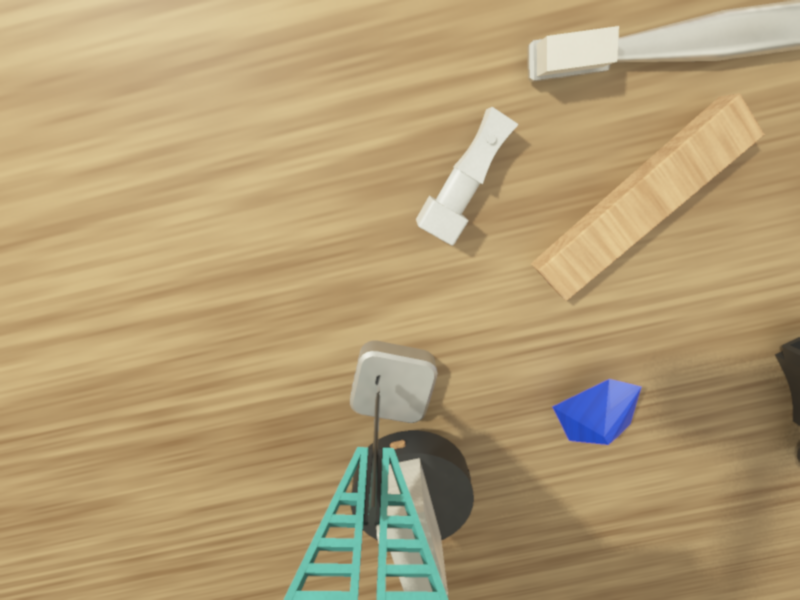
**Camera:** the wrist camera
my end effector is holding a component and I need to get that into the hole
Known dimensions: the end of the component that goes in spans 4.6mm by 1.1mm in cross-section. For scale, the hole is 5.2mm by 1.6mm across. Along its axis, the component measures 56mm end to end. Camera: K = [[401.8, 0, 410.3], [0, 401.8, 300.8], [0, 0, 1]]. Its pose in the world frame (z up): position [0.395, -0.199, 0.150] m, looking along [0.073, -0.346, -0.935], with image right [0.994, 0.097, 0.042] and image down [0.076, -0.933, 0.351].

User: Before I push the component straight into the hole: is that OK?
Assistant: No. Turn the component 7.7° clockwise, as seen from its back end. Shift the component 0.5 mm left and 2.4 mm to the far side. Then slide it straight in.
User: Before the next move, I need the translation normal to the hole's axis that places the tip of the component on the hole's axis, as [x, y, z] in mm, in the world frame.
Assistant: [-0.5, -2.4, 0.0]
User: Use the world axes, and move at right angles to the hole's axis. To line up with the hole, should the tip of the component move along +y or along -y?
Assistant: -y
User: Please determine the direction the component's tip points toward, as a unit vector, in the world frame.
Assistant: [-0.01, 0.00, -1.00]
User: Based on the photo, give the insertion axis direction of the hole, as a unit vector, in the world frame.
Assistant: [0.00, 0.00, -1.00]
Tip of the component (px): (378, 388)
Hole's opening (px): (377, 380)
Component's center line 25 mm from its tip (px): (376, 432)
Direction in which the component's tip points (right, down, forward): [-0.05, -0.35, 0.94]
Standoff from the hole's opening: 9.8 mm
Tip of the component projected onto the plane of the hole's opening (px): (379, 374)
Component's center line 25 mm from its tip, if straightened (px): (375, 432)
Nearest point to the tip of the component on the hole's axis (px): (376, 394)
